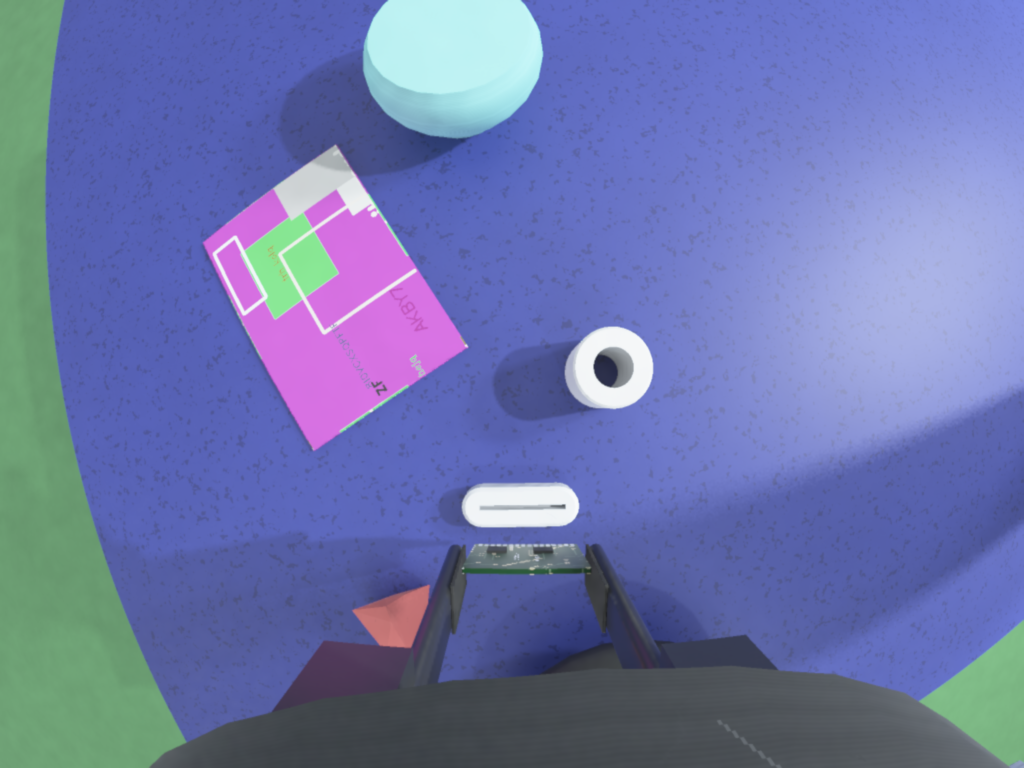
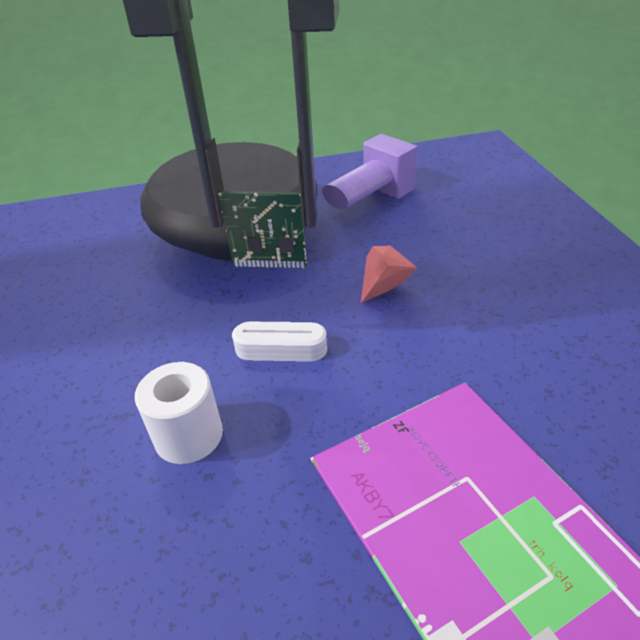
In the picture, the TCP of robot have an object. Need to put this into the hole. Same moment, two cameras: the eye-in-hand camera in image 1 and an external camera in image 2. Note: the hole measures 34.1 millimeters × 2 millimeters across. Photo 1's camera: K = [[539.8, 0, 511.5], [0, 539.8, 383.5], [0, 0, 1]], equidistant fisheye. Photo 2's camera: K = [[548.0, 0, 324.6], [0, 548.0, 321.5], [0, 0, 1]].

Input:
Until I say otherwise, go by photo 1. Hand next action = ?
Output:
Swing the object's tail end 5° down in the image, pivoting on its leading end. Shift the object 0.6 mm left and 6.9 mm up in the image. Then guide it straight in.
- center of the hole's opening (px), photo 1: (522, 507)
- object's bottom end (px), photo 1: (525, 546)
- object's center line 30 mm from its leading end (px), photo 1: (526, 564)
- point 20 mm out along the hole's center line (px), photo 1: (523, 517)
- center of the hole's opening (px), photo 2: (277, 331)
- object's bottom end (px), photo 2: (270, 266)
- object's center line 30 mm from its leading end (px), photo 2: (262, 212)
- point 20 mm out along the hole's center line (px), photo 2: (272, 299)
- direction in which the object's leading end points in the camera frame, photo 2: [0.04, 0.67, 0.74]
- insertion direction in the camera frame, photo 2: [0.04, 0.74, 0.67]
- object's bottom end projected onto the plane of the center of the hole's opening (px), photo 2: (277, 321)
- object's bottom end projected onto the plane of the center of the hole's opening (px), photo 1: (524, 524)

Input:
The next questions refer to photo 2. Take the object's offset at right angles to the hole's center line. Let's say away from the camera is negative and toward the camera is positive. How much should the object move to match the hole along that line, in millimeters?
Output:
+6.9 mm

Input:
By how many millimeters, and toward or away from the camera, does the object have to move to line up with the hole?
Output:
6.9 mm toward the camera.

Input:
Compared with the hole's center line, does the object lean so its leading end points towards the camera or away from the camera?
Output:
away

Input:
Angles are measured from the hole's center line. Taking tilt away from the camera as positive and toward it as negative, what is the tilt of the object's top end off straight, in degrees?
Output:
-5°
